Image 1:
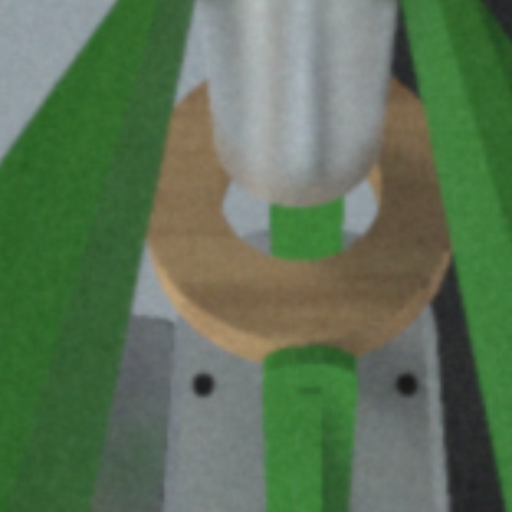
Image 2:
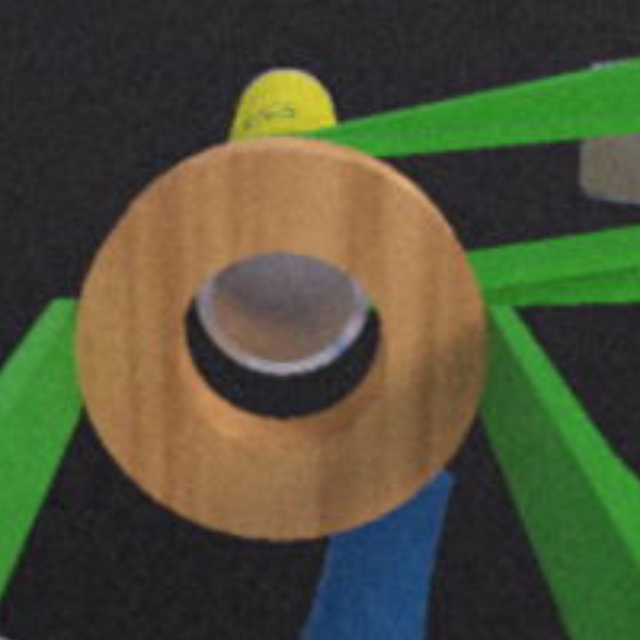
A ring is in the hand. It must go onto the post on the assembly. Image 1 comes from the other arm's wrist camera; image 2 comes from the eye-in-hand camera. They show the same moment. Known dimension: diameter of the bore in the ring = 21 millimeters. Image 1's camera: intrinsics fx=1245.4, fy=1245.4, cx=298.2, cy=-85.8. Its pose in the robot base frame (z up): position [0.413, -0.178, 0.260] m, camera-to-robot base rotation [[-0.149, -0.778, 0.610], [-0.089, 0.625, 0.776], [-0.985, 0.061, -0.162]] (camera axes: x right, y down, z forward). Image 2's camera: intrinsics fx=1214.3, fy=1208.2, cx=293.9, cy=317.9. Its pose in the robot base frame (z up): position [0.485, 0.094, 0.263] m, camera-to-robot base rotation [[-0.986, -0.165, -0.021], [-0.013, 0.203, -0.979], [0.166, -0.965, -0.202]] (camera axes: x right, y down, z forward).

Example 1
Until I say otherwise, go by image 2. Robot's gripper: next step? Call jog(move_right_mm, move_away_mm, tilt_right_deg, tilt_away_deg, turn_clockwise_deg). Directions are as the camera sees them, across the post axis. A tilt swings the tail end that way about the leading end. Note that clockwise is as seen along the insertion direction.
jog(0.0, -0.2, 0, 0, 0)
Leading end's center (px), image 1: (300, 183)
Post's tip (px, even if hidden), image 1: (298, 137)
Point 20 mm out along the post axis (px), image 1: (298, 213)
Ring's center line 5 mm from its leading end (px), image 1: (300, 201)
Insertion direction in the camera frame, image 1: [0.00, -0.64, -0.77]
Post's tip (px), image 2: (283, 296)
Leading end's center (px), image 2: (282, 328)
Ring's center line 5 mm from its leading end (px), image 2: (282, 342)
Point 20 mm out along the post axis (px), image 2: (282, 350)
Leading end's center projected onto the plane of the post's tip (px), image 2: (283, 297)
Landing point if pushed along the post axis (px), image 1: (300, 137)
